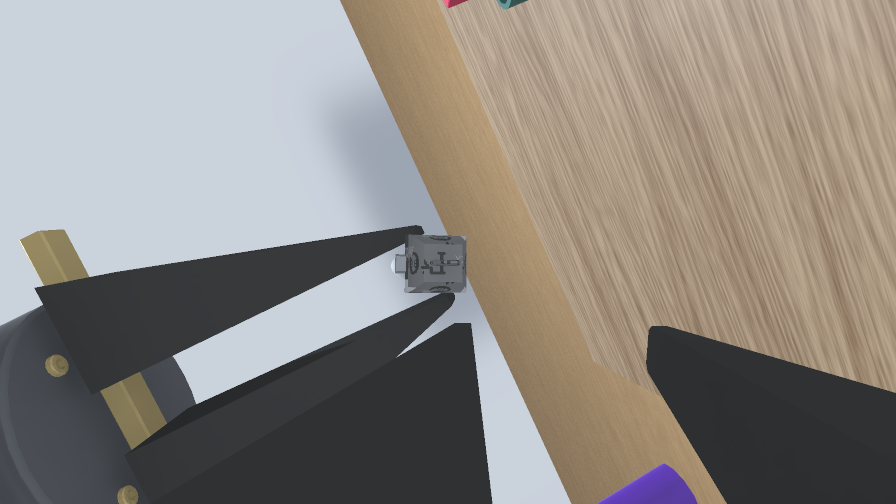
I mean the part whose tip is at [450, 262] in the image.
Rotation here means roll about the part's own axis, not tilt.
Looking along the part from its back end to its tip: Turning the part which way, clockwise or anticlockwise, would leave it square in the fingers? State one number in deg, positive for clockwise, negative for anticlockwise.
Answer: 27
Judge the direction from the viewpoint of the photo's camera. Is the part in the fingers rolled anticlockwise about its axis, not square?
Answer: No
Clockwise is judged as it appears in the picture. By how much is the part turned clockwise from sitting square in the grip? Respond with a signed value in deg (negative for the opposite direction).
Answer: 27
